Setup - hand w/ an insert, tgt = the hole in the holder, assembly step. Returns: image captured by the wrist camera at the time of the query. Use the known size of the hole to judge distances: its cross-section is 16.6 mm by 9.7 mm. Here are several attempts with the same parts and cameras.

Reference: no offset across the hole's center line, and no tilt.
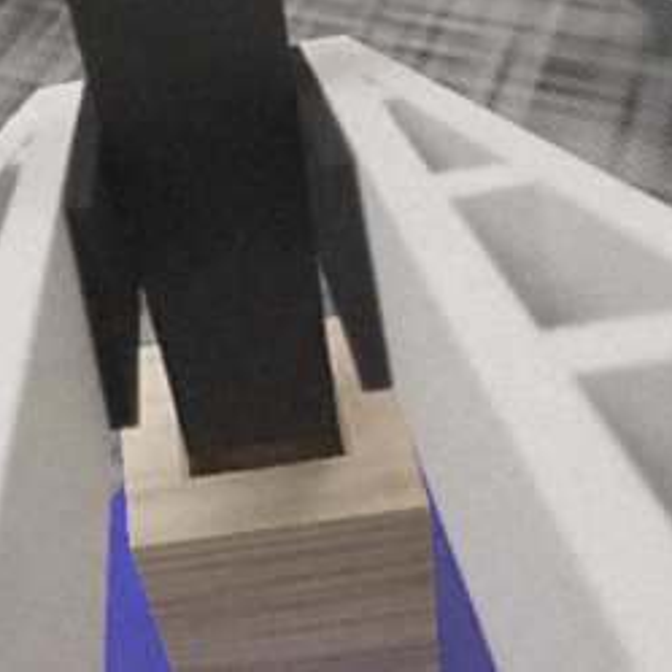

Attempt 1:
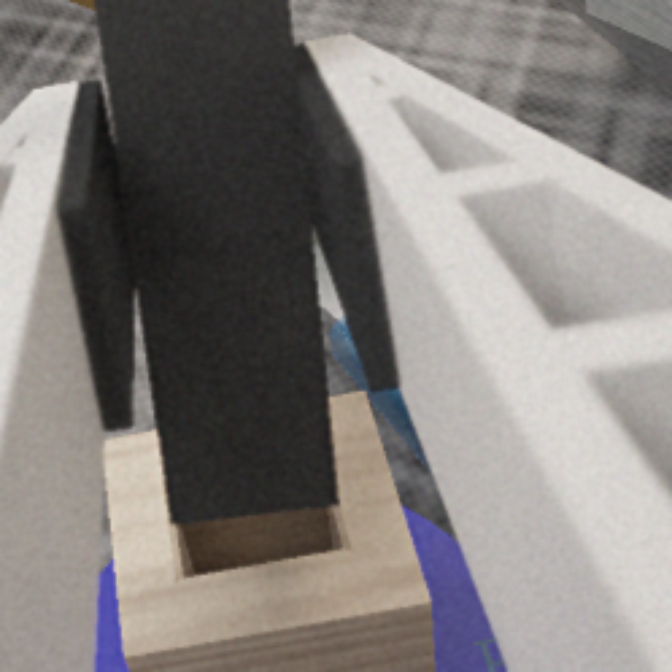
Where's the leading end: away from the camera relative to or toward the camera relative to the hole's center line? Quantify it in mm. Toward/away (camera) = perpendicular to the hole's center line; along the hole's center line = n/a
3.0 mm toward

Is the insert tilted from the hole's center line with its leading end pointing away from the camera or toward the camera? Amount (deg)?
20° toward

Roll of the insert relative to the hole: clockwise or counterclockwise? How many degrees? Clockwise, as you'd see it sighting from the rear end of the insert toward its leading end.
1° clockwise

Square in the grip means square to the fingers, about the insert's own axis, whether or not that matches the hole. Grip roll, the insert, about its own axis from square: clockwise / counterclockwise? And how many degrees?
2° counterclockwise

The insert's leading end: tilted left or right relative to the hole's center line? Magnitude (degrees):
5° left

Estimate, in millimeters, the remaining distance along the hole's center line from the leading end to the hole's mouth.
10.9 mm

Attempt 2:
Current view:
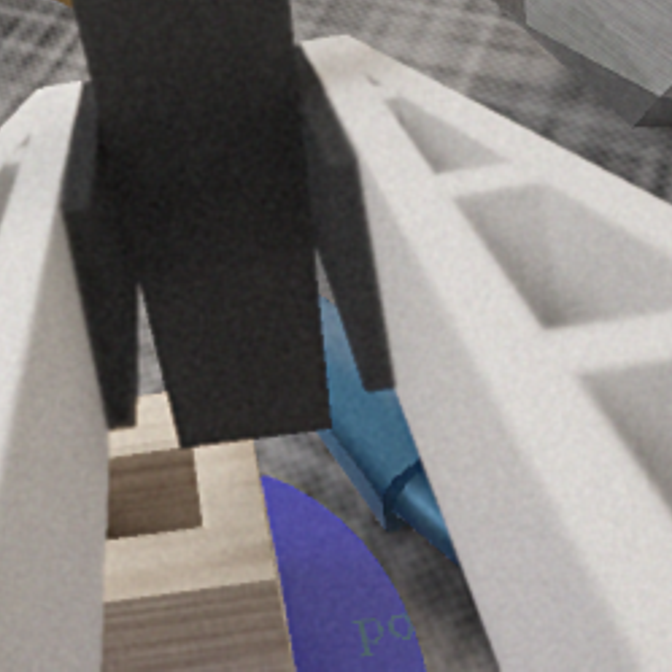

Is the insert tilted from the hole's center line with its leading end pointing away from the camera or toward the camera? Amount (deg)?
1° away

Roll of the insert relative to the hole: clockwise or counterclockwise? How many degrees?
0°

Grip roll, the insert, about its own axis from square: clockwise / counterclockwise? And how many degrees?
0°

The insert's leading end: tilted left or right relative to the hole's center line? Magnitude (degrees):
1° left

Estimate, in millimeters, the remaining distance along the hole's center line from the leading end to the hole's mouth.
11.1 mm

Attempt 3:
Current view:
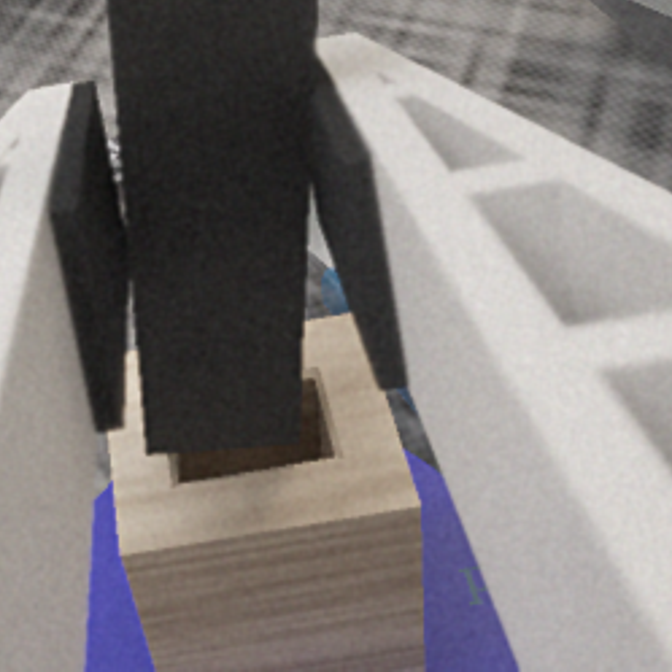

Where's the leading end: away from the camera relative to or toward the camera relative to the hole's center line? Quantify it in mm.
0.8 mm away

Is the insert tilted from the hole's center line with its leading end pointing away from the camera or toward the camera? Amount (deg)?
0°

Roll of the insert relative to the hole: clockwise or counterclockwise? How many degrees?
2° clockwise

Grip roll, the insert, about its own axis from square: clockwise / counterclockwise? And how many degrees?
0°

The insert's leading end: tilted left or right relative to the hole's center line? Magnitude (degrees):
6° left

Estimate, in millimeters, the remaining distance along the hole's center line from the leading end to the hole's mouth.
2.0 mm

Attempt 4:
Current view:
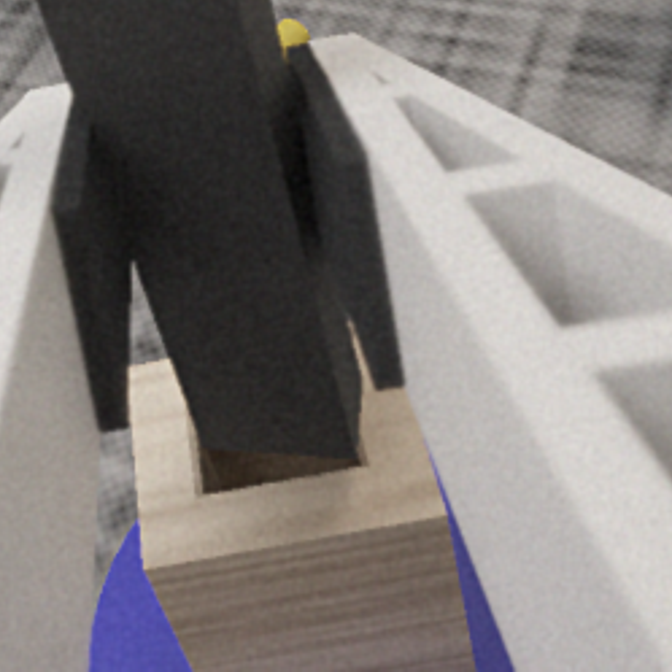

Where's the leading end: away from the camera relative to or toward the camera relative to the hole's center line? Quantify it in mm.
0.3 mm away

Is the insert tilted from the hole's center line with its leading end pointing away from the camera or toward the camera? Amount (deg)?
3° toward

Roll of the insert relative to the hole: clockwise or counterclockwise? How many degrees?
17° clockwise

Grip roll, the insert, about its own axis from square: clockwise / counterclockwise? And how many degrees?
17° clockwise

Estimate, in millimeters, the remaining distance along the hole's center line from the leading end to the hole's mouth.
2.0 mm

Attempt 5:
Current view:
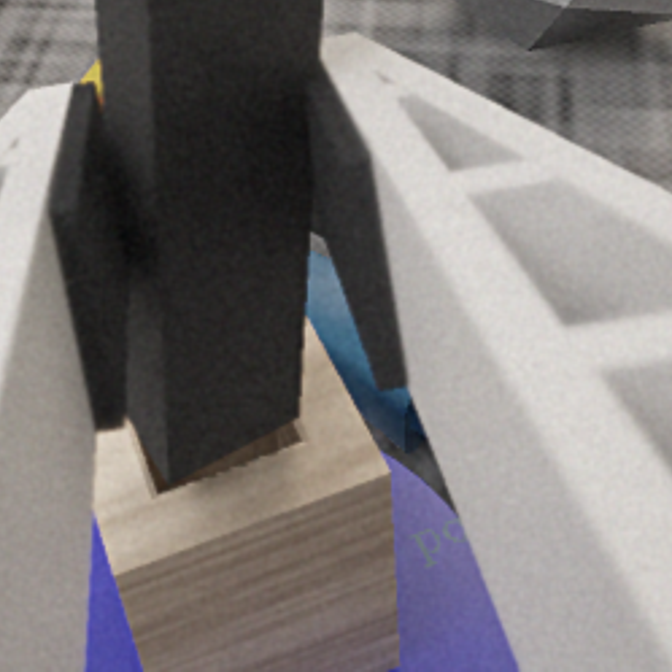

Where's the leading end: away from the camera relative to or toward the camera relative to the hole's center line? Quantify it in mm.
1.7 mm toward

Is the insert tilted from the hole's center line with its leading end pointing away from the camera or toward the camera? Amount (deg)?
1° toward

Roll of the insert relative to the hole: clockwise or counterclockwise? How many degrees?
11° counterclockwise

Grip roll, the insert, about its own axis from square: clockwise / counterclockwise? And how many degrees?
25° counterclockwise

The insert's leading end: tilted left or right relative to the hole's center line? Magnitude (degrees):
6° left

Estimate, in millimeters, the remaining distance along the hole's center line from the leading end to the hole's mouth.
4.1 mm

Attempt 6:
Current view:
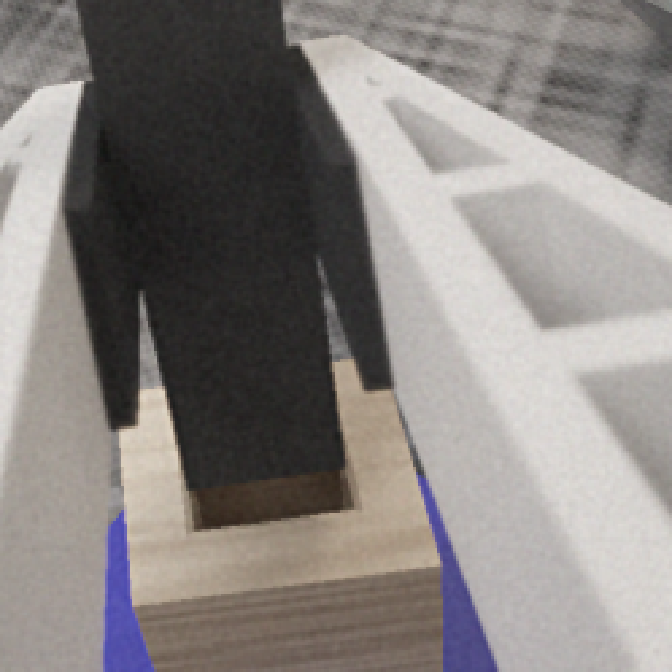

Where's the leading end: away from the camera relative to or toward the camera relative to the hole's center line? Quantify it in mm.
0.1 mm away

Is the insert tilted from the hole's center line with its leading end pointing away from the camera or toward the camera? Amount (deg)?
11° toward

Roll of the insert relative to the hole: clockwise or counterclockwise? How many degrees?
0°

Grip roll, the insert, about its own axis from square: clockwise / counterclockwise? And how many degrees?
0°

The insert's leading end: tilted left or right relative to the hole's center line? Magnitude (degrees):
0°

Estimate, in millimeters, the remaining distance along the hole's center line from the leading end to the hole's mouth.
5.2 mm

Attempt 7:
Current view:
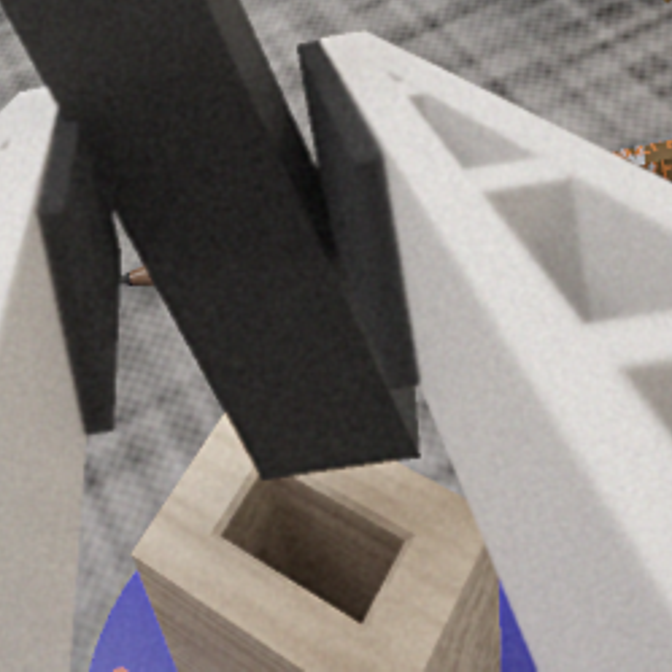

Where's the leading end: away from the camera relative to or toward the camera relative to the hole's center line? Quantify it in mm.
4.1 mm away

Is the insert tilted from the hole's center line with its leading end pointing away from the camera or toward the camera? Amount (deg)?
12° toward

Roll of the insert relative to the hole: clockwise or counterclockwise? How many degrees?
30° counterclockwise

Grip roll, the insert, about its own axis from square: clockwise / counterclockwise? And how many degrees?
11° clockwise

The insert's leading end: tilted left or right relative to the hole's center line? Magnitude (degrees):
12° right

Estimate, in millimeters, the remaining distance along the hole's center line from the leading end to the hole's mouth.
11.4 mm
